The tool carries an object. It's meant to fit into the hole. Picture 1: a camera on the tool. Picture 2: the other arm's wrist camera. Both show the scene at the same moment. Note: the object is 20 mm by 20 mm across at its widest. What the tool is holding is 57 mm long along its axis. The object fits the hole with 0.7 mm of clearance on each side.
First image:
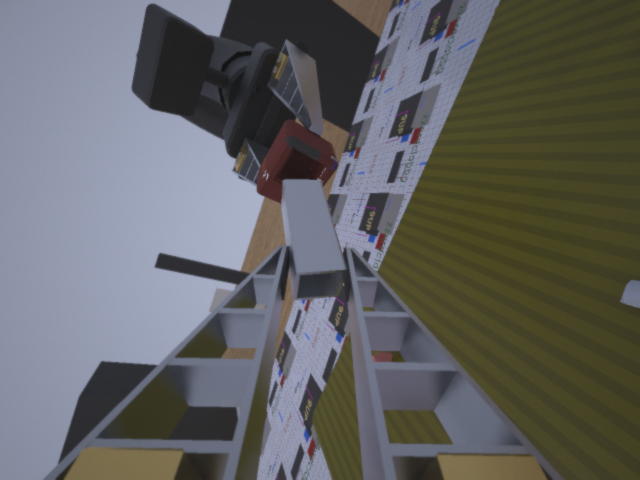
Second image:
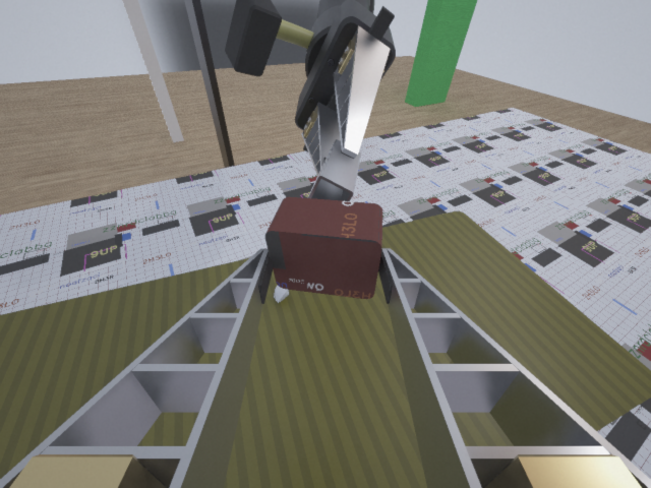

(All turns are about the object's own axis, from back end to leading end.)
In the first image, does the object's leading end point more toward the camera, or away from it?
away

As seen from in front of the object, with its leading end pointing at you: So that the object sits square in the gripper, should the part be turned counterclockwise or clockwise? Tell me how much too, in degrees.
7 degrees clockwise

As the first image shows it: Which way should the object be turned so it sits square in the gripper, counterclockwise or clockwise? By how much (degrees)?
7 degrees counterclockwise

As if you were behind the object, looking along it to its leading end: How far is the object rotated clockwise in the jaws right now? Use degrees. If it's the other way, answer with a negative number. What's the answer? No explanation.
7
